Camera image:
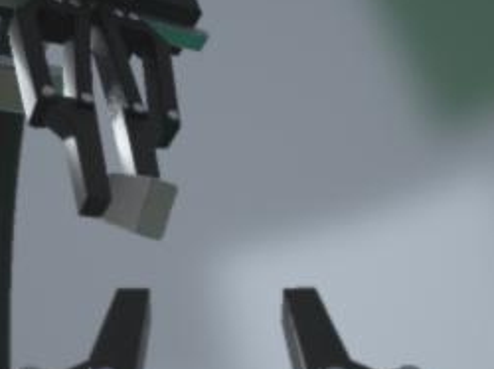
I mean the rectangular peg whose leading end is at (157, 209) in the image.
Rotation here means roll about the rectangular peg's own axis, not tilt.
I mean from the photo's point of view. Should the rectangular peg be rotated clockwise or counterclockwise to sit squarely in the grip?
Counterclockwise
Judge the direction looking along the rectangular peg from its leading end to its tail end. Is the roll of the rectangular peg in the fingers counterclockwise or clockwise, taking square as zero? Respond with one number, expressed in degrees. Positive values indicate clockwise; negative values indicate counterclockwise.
10
